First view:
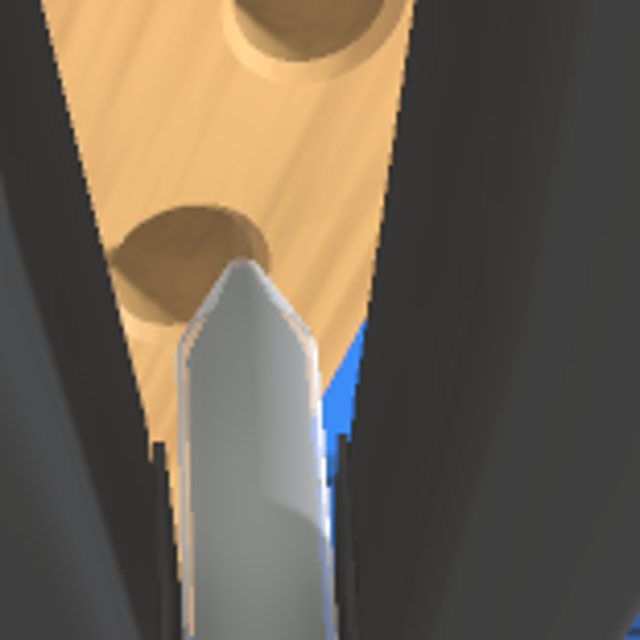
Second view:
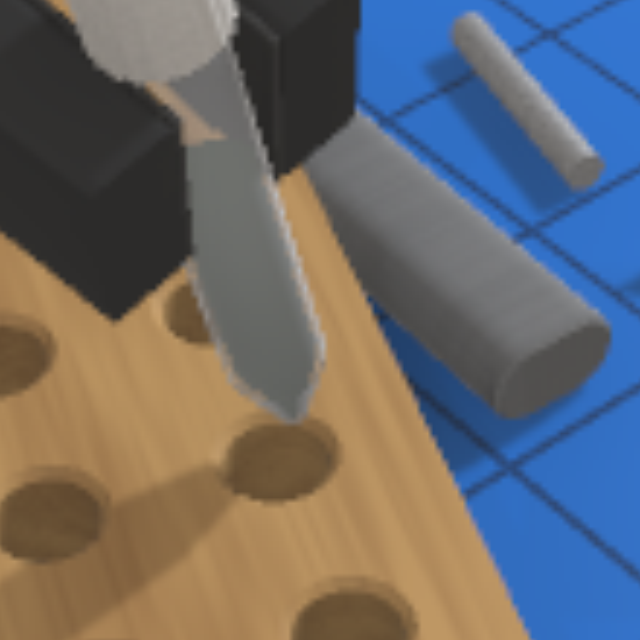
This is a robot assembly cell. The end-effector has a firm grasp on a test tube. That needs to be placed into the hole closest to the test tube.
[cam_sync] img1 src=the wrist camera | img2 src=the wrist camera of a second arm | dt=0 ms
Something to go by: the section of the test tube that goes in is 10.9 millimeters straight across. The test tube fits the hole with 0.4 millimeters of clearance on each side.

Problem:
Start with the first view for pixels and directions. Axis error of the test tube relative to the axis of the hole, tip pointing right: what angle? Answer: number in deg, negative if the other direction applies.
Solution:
12
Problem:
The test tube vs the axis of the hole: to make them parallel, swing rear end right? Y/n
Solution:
yes
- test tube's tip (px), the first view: [242, 271]
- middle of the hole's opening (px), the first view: [185, 276]
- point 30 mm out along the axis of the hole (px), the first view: [278, 543]
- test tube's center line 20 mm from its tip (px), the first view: [251, 452]
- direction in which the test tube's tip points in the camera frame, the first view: [-0.04, -0.82, 0.57]
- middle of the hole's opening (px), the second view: [275, 455]
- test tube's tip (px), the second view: [294, 413]
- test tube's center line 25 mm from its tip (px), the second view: [243, 265]
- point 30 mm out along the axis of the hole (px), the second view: [259, 243]
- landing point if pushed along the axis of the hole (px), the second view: [295, 428]
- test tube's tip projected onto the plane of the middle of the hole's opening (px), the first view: [235, 252]
